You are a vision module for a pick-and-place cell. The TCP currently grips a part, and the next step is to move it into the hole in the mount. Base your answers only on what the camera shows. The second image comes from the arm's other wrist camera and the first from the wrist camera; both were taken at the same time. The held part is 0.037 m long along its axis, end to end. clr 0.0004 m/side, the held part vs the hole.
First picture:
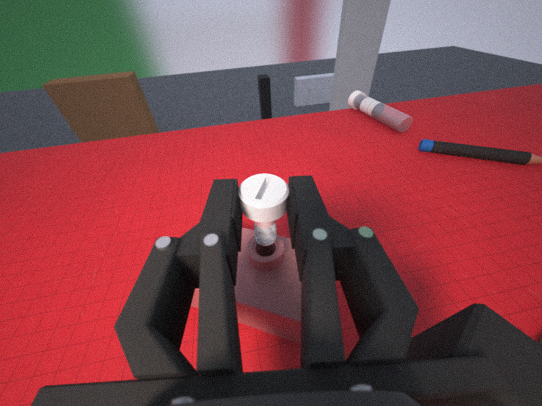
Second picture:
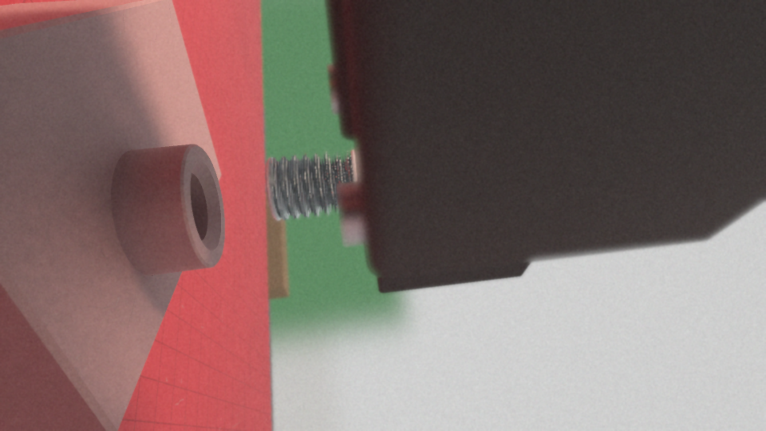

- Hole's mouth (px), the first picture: (265, 245)
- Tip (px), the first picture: (265, 237)
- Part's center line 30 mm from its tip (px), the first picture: (264, 198)
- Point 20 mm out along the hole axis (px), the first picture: (263, 224)
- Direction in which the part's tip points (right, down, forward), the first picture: [0.01, 0.71, 0.70]
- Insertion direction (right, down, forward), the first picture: [0.05, 0.73, 0.69]
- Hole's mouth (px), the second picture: (207, 206)
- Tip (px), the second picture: (272, 189)
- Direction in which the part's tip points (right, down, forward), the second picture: [-0.99, 0.11, -0.07]
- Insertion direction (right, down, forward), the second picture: [-0.99, 0.12, -0.11]
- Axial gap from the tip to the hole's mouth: 12.7 mm
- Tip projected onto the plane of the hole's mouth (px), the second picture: (200, 197)
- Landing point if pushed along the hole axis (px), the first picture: (267, 250)
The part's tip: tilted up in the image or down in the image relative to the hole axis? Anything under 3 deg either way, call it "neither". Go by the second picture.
neither
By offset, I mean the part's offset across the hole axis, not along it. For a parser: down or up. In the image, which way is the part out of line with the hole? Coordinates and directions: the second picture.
up
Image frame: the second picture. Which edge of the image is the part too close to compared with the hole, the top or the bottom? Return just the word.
top
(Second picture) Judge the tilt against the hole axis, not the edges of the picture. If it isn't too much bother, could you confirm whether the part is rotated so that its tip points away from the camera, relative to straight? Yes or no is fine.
Yes
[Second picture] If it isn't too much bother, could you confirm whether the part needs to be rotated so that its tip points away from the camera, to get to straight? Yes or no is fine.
No
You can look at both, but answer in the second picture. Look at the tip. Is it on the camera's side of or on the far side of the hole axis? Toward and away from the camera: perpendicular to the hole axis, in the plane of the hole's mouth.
Camera's side
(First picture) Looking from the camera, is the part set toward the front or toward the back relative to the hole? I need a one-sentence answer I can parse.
It is set toward the front.
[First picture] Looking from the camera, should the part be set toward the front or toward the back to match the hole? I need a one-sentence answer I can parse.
It should be set toward the back.
